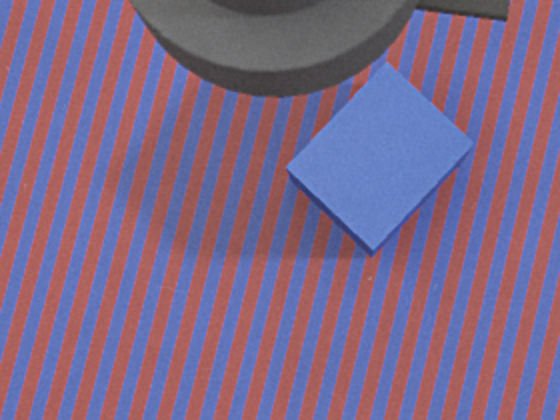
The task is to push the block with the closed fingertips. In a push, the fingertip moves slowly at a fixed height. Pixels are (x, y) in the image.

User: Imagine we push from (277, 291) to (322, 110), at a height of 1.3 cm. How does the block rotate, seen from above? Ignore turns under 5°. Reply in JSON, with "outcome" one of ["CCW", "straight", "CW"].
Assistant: {"outcome": "CW"}
